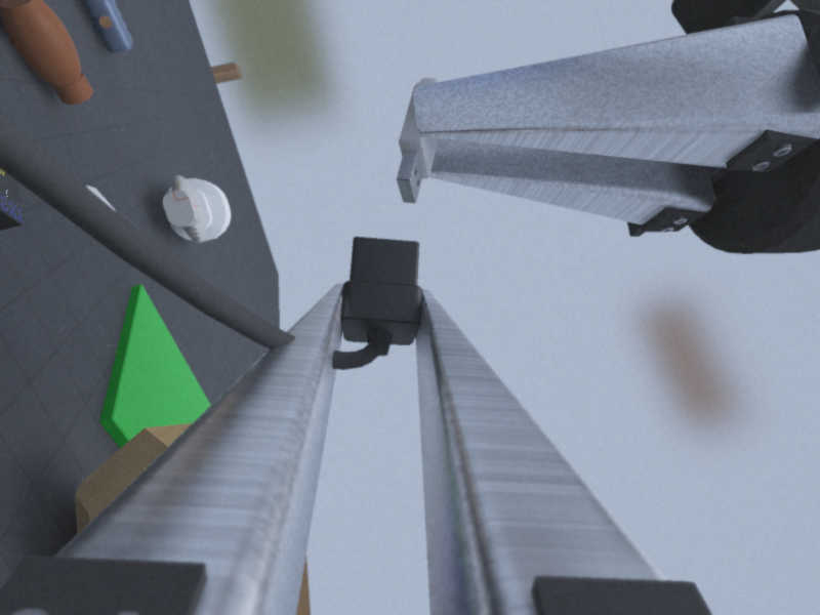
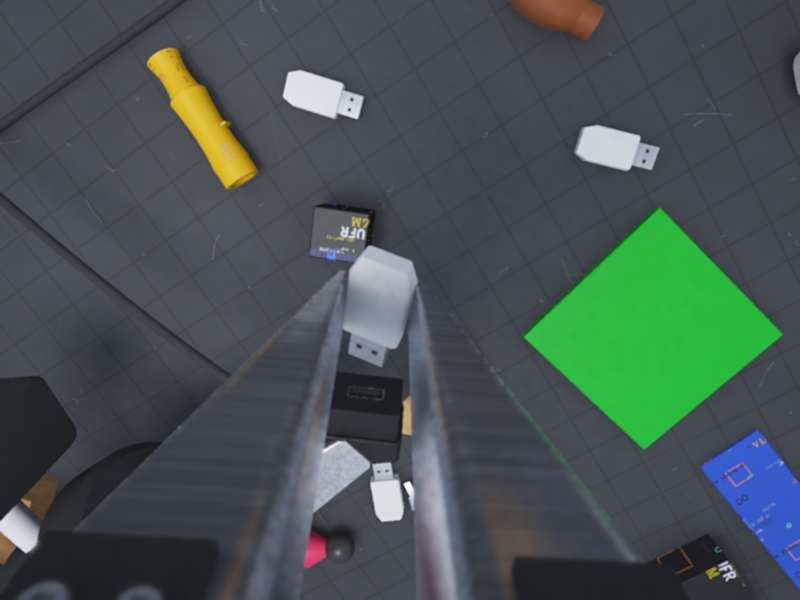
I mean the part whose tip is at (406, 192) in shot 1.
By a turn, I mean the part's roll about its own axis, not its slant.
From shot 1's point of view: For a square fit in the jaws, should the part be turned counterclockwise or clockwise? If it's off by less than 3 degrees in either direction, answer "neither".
clockwise

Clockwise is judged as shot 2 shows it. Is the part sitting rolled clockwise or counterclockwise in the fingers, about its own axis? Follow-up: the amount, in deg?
clockwise, 19.4 degrees

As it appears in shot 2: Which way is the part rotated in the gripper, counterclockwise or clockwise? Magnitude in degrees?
clockwise, 19.4 degrees

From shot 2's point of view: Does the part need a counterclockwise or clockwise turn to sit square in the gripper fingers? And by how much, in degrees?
counterclockwise, 19.4 degrees
